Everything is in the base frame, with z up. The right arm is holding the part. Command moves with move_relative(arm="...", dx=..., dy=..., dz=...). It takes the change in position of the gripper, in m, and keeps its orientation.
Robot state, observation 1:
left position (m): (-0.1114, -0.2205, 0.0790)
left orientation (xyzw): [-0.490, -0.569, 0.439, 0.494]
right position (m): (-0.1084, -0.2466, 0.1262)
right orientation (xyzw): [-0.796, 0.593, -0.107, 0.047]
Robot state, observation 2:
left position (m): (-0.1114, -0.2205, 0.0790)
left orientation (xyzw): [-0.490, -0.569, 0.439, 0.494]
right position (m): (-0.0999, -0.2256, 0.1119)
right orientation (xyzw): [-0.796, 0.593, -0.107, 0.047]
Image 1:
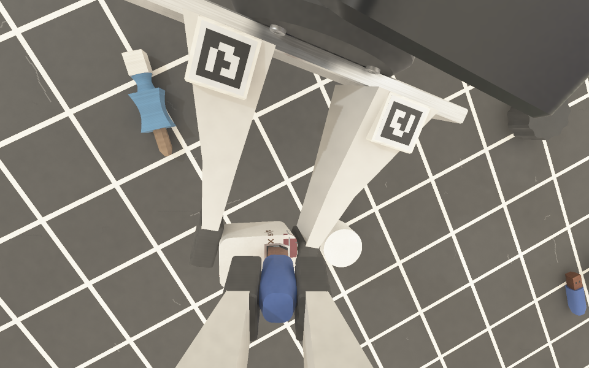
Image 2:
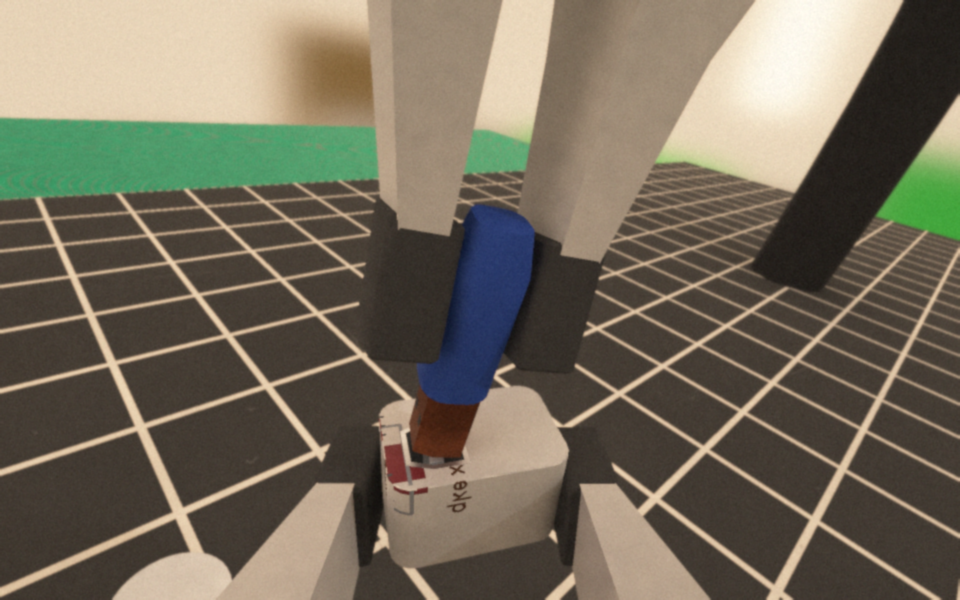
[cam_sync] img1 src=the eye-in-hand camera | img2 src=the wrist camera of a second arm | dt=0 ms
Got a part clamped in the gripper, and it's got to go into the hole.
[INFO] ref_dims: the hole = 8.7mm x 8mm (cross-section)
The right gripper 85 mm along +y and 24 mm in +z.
move_relative(arm="right", dx=0.0000, dy=0.0850, dz=0.0240)
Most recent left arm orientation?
[-0.490, -0.569, 0.439, 0.494]
